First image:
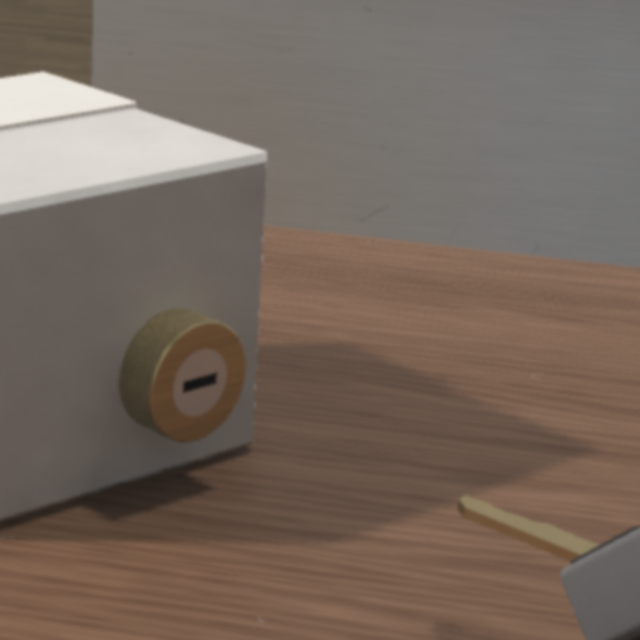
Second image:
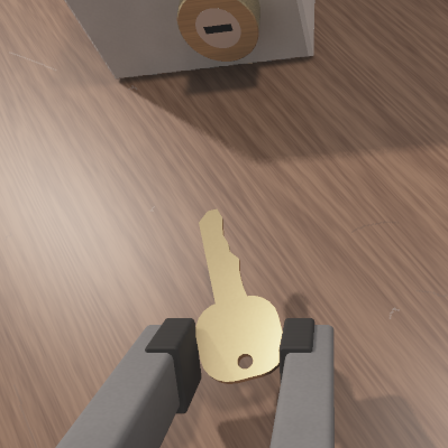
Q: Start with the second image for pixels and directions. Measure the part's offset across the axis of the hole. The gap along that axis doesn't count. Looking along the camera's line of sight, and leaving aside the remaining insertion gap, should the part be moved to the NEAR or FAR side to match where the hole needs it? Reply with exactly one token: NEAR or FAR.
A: NEAR
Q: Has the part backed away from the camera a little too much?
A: Yes
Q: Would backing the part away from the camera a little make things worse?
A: Yes
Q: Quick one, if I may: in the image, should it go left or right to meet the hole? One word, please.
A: left
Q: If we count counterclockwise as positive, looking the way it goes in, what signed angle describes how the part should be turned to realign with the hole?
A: 7.9°
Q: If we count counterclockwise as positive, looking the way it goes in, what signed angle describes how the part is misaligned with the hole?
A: -7.9°
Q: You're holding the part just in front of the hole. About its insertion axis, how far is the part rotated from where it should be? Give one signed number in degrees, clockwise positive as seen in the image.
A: +7.9°
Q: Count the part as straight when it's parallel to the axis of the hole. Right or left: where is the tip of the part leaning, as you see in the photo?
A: left
